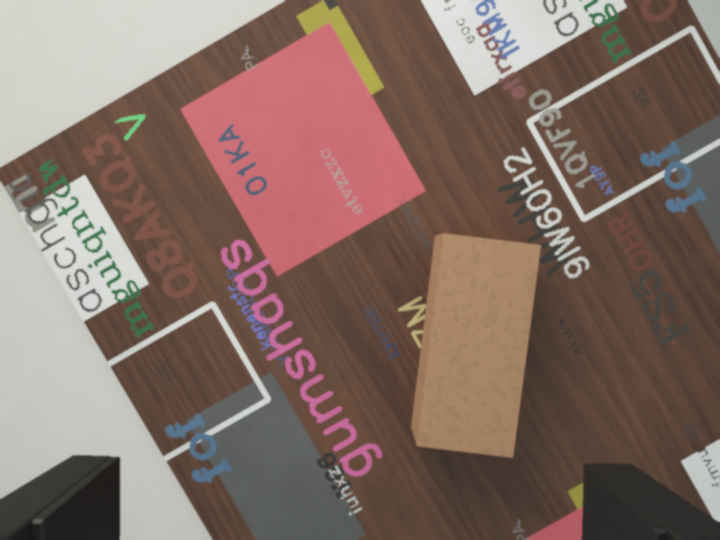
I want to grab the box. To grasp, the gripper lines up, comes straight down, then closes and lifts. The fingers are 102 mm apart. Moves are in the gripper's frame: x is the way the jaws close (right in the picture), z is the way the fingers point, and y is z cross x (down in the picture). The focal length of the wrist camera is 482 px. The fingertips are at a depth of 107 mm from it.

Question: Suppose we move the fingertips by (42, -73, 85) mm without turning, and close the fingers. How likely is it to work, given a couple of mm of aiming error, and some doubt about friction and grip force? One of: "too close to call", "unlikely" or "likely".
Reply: too close to call
